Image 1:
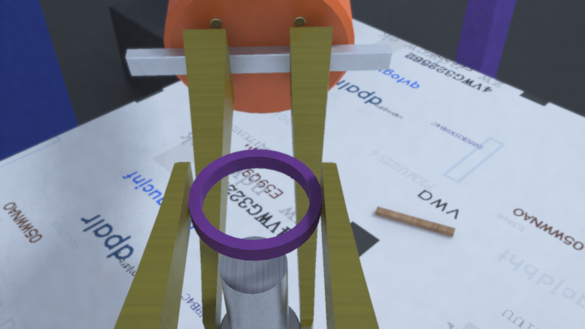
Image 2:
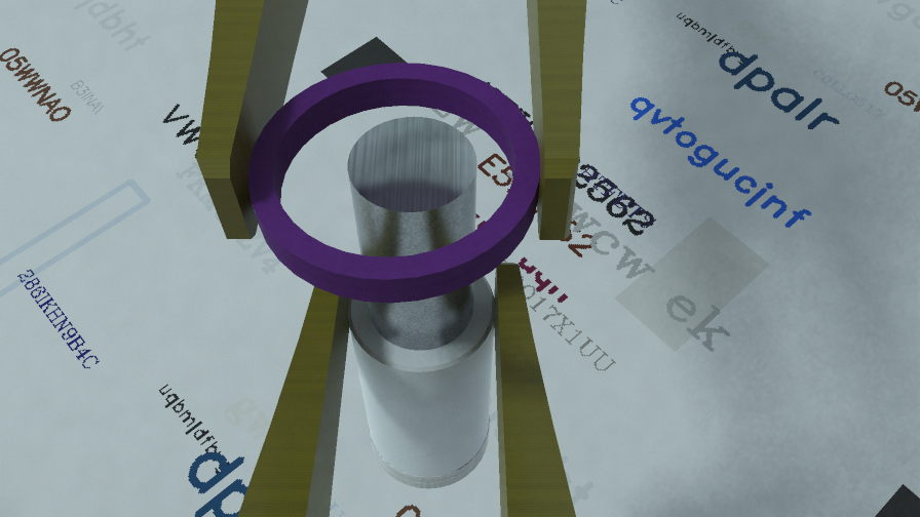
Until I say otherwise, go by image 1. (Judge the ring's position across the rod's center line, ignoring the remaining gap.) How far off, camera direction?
12 mm too far from the camera.
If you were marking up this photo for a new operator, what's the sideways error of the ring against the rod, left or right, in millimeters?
Right, 2 mm
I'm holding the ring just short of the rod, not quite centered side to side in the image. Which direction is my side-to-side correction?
Leftward.
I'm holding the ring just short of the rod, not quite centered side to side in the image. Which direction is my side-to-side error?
Rightward.
